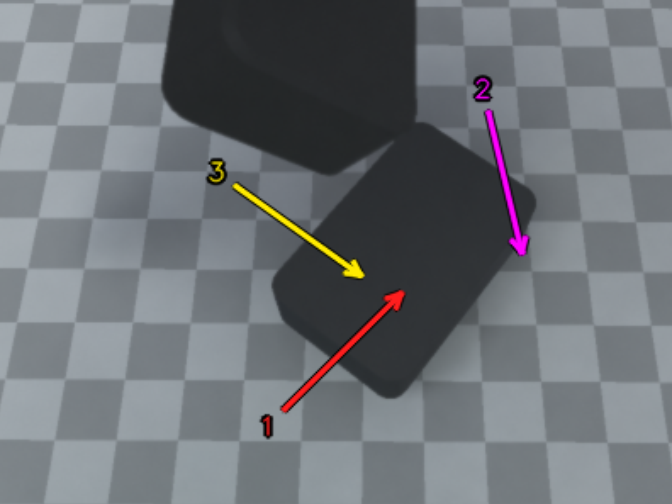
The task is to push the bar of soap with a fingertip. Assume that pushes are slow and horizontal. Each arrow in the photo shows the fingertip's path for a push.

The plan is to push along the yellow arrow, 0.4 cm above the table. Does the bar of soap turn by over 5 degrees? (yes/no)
yes
